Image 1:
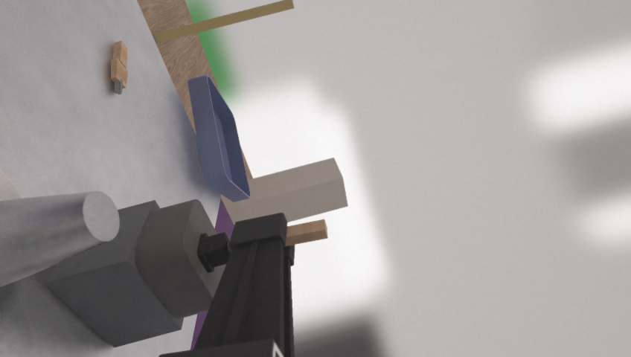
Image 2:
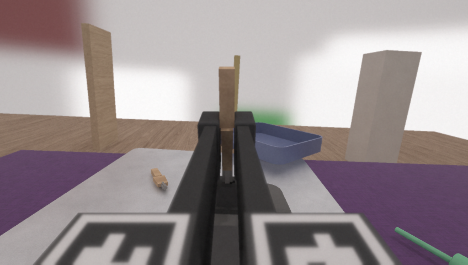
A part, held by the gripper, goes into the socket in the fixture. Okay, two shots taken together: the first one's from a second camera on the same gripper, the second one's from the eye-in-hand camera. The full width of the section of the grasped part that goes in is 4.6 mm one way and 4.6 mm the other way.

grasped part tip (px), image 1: [229, 247]
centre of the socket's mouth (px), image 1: [228, 247]
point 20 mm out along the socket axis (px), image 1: [266, 236]
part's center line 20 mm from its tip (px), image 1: [267, 239]
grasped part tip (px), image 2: [227, 180]
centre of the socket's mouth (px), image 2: [229, 181]
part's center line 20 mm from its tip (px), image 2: [227, 140]
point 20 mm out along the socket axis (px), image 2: [231, 139]
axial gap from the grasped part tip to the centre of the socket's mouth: 0.9 mm
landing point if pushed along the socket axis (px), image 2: [227, 182]
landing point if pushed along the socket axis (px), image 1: [227, 247]

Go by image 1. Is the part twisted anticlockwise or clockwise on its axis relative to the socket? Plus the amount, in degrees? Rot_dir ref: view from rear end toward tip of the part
Can't tell exactly from this view: probably between 27° clockwise and 5° anticlockwise. A closer look or another angle would help.

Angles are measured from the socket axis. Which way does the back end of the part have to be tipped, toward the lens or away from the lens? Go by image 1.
Away from the lens

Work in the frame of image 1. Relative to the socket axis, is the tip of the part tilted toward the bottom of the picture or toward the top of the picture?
up

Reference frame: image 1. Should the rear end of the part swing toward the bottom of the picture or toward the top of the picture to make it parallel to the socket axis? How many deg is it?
4° up

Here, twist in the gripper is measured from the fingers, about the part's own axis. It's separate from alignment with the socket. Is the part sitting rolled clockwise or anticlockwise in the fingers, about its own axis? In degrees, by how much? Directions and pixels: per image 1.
Unclear from this view: somewhere between 21° clockwise and 12° anticlockwise. I'd look again from closer, or from another side.

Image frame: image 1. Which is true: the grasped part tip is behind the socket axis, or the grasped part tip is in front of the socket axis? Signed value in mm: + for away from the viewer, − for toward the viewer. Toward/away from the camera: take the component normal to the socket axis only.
-1.4

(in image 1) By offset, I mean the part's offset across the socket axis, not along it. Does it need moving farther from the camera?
Yes.

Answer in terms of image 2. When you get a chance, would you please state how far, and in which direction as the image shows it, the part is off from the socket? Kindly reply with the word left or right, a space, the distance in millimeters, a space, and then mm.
left 0.8 mm
